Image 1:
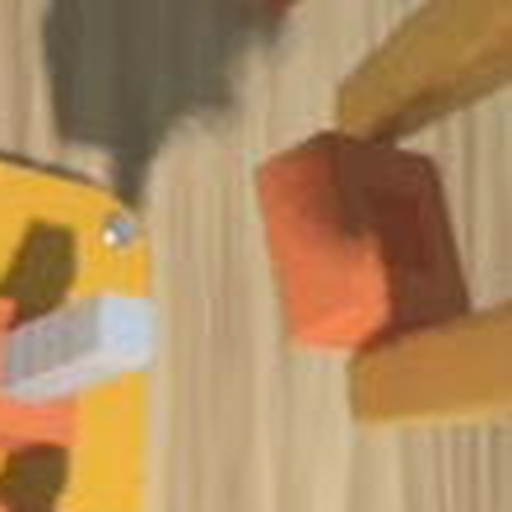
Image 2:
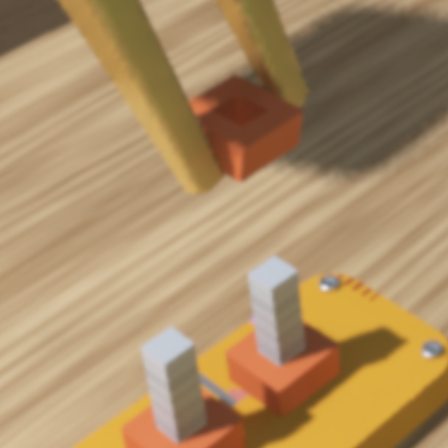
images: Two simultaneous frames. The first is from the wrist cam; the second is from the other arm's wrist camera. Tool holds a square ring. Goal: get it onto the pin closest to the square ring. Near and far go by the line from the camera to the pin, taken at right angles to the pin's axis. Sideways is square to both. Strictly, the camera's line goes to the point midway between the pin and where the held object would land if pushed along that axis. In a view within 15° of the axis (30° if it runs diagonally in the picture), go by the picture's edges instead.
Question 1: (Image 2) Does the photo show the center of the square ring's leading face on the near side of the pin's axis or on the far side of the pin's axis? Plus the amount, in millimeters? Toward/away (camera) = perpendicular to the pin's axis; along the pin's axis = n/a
0.5 mm to the near side
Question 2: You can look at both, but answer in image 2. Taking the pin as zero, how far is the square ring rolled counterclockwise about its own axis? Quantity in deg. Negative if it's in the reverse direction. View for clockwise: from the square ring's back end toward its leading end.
9
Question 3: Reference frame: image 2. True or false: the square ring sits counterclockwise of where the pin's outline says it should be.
True.
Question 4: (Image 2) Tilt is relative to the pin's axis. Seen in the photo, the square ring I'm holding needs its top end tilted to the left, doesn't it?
Yes
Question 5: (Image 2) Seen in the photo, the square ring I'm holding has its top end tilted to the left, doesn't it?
No
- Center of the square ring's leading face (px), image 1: (327, 265)
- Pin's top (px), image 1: (126, 325)
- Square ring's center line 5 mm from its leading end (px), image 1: (373, 243)
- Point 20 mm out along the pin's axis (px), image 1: (251, 273)
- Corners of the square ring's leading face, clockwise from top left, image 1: (248, 168), (365, 192), (403, 358), (286, 345)
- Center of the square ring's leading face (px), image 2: (236, 144)
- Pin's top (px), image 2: (272, 272)
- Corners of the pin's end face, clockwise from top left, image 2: (247, 273), (274, 255), (297, 270), (271, 289)
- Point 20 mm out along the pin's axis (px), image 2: (263, 192)
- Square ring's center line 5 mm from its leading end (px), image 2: (238, 122)
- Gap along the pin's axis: 32.1 mm
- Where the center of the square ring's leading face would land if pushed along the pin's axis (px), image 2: (253, 277)
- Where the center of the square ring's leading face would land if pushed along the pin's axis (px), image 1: (112, 351)
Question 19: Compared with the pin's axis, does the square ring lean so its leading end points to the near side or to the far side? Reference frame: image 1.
Near side
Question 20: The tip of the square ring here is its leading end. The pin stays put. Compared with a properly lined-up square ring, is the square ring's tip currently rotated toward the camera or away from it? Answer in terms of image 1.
The tip is rotated 10° toward the camera.
